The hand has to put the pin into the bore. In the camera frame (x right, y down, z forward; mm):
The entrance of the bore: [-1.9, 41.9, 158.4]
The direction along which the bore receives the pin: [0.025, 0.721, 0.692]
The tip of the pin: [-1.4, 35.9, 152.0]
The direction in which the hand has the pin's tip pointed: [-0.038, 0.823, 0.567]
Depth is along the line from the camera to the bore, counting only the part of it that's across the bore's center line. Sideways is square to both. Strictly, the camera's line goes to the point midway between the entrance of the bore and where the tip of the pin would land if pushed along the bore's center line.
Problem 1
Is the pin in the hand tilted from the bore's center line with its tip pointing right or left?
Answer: Left
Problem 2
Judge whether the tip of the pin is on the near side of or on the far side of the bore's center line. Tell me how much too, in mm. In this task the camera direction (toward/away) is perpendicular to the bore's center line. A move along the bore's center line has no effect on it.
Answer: 0.5 mm to the near side
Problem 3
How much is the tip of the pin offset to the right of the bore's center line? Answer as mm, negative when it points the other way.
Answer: 0.6
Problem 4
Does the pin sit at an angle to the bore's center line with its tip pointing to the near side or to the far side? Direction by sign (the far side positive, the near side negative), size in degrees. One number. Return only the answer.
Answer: -9
